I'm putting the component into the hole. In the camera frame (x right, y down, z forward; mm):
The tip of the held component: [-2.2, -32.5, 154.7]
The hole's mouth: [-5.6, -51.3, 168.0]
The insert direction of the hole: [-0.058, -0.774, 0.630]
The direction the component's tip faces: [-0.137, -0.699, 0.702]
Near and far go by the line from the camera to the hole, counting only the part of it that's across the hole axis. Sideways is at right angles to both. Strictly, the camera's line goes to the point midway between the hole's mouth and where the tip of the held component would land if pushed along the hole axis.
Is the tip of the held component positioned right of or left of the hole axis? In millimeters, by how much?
2 mm right
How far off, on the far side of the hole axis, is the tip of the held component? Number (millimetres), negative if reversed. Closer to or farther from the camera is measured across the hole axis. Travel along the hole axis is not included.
2
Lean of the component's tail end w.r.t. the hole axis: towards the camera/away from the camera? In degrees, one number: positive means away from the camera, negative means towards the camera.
-6
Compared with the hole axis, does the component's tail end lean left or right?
Right
